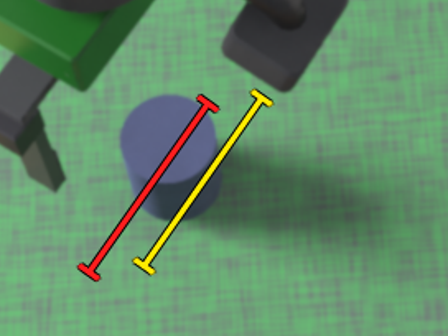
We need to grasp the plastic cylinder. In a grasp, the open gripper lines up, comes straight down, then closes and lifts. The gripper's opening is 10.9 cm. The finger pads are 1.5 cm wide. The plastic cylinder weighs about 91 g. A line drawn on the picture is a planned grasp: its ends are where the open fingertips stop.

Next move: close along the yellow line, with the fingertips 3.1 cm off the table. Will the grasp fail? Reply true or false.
true
